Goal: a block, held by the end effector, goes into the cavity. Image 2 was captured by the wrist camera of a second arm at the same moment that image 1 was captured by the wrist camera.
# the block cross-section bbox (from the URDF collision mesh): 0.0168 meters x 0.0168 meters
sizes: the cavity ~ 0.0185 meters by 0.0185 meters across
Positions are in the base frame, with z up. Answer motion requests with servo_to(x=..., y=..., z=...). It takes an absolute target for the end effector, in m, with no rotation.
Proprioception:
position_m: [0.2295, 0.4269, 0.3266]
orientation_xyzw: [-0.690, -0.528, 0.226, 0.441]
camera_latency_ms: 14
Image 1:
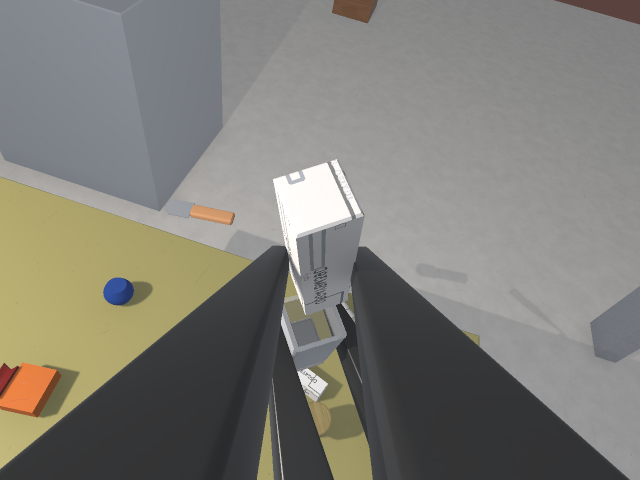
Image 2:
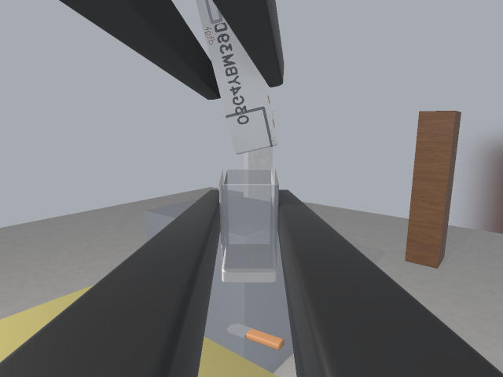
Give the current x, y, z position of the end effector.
[0.2295, 0.4269, 0.3266]
